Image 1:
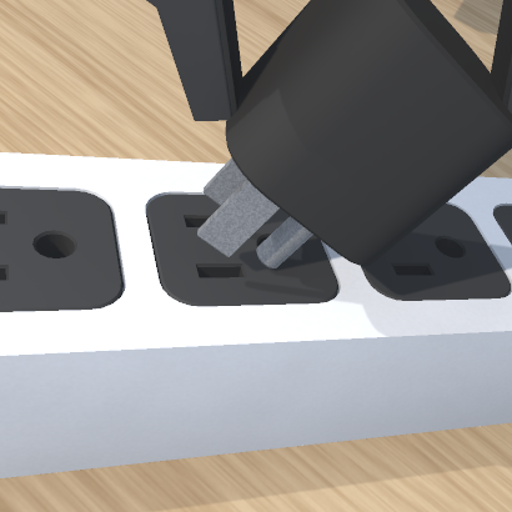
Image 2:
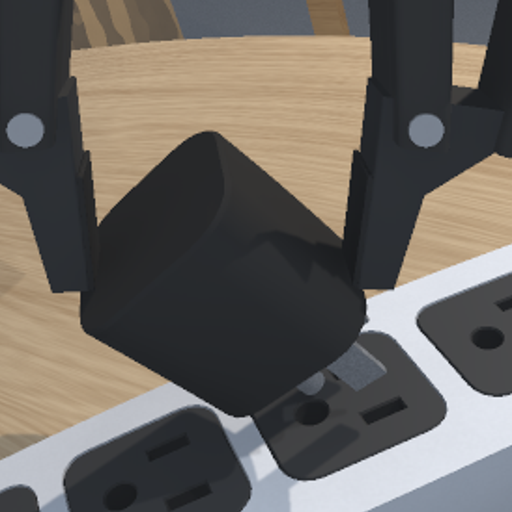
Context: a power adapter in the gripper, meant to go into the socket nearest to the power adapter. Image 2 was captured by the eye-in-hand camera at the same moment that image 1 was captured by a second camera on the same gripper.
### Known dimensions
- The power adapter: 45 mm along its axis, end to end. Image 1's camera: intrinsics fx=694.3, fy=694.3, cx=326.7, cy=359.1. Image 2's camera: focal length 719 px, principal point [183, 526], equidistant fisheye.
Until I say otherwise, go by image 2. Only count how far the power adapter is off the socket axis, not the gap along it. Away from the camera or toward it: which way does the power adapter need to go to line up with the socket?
toward
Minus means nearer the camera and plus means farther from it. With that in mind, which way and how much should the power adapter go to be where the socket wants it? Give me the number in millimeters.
-4 mm
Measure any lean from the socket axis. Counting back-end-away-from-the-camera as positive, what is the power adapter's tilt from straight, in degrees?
-7 degrees
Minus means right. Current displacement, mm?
-1 mm
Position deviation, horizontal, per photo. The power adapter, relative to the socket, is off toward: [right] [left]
Right
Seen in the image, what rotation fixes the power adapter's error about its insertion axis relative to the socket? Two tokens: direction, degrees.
anticlockwise 16
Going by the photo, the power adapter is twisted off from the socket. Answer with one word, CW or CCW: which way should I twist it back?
CCW
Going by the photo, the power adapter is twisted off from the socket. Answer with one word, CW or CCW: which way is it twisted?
CW
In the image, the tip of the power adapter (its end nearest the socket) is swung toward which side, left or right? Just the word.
right
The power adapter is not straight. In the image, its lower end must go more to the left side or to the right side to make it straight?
left
